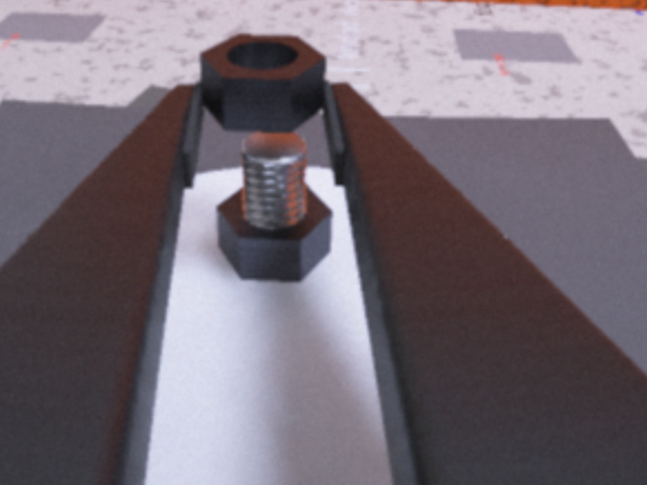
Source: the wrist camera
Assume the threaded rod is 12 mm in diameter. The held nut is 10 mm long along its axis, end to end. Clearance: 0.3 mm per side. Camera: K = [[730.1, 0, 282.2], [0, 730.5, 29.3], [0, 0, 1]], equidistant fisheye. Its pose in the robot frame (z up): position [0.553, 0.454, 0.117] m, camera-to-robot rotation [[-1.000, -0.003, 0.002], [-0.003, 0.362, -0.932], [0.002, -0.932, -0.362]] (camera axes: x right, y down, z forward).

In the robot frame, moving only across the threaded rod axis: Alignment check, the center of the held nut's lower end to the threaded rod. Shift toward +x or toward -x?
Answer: -x

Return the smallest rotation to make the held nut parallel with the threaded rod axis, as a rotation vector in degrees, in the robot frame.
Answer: [0, 0, 0]

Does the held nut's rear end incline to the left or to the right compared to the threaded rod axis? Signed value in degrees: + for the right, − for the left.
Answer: 0

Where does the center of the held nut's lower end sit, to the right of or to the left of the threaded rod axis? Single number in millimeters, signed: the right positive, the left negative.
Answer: -1.9

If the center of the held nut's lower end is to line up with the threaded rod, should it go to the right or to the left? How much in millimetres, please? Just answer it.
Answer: right, 1.9 mm

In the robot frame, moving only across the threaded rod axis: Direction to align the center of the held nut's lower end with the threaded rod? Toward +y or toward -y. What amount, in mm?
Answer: +y, 2.6 mm

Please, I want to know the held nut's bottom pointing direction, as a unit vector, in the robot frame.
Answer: [0.00, 0.00, -1.00]

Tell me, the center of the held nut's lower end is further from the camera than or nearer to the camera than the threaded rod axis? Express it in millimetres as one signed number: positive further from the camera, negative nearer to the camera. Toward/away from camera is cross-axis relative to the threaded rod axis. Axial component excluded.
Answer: 2.7

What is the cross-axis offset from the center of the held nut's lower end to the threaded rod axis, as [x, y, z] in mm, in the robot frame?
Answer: [-2.0, 2.6, 0.0]
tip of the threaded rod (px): x=273, y=144
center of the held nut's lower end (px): x=262, y=107
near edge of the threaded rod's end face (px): x=274, y=161
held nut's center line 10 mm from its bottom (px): x=262, y=55
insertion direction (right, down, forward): [0.00, 0.93, 0.36]
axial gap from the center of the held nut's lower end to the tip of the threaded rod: 6.1 mm
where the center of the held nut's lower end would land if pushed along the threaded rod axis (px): x=263, y=137
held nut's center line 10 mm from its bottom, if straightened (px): x=262, y=55
